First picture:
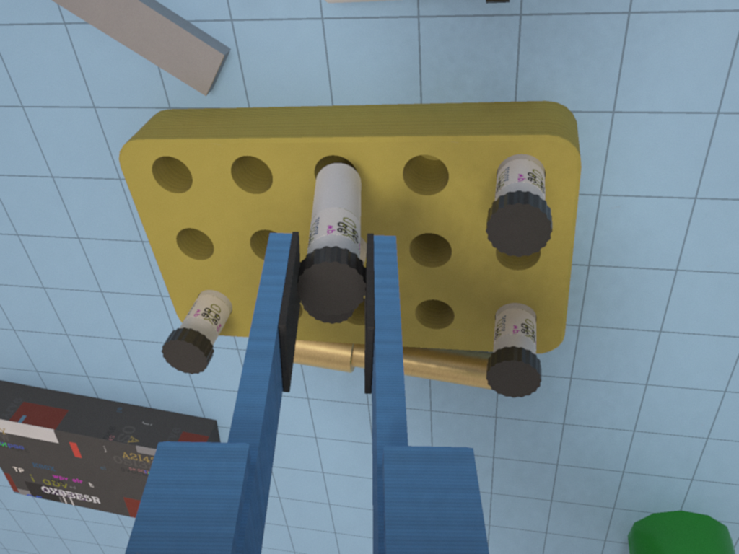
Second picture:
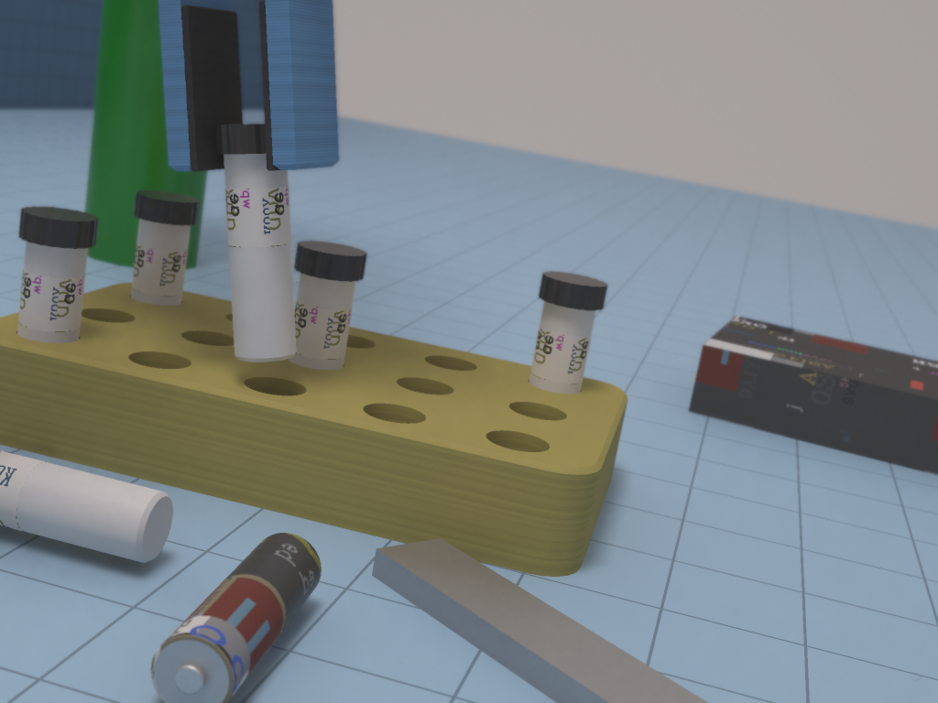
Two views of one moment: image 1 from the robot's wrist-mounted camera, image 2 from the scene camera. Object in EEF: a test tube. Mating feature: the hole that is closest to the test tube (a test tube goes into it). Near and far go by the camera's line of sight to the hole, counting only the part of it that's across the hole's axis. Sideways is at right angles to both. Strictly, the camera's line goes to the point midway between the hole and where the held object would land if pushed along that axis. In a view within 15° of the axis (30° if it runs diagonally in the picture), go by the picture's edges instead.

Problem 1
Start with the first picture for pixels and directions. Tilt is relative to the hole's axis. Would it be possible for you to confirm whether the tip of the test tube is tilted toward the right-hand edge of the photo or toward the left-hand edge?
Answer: It is tilted toward the left-hand edge.

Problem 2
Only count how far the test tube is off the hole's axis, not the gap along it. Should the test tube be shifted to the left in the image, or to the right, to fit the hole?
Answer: It should be shifted to the left.

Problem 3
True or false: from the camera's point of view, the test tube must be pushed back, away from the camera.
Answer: True

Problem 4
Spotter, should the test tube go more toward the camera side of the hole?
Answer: No

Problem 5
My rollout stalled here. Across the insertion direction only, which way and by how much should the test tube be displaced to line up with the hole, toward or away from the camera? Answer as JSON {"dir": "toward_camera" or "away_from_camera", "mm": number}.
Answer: {"dir": "away_from_camera", "mm": 3}

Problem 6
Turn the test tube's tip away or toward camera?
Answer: toward

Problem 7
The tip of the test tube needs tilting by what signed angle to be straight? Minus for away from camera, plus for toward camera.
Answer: +5°
